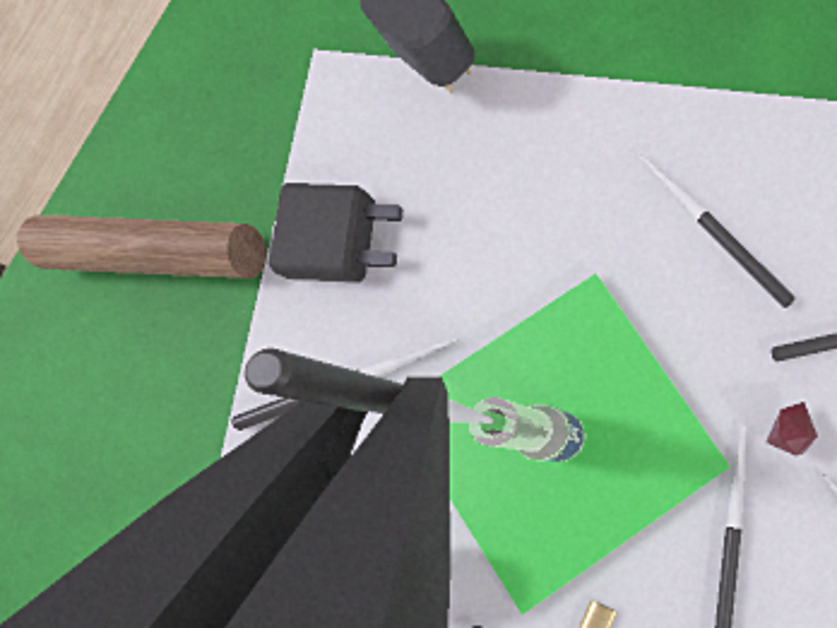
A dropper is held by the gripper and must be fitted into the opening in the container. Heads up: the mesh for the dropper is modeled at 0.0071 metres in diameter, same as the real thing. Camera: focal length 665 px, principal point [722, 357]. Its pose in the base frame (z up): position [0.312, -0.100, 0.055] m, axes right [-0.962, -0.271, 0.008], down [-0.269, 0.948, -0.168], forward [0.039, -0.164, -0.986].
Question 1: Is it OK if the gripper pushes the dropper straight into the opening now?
Yes. It's lined up and straight, so guide it straight in.
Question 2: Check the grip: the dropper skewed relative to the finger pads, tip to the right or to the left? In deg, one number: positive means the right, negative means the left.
0
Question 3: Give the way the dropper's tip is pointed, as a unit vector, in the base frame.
[0.00, 0.00, -1.00]
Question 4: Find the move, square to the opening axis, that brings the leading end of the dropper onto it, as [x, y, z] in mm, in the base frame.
[0.0, 0.1, 0.0]
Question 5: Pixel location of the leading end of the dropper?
[490, 420]
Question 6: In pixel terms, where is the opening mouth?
[492, 421]
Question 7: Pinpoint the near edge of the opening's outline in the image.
[505, 424]
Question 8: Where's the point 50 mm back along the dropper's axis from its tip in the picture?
[416, 404]
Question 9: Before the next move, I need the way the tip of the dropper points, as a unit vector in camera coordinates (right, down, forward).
[-0.01, 0.17, 0.99]
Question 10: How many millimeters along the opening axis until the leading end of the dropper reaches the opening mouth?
1.6 mm
